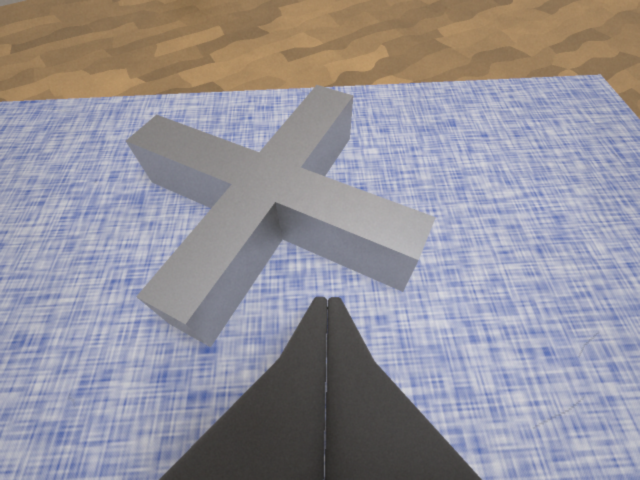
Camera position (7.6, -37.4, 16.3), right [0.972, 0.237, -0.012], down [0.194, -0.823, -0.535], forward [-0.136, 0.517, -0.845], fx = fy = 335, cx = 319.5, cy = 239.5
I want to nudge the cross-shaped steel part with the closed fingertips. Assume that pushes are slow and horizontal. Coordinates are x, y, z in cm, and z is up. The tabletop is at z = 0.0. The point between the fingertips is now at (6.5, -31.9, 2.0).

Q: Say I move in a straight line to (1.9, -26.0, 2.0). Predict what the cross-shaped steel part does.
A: It slides along with almost no turn.

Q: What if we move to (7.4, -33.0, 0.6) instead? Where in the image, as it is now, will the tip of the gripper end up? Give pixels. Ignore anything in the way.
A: (342, 341)

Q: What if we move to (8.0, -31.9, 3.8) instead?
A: (366, 297)
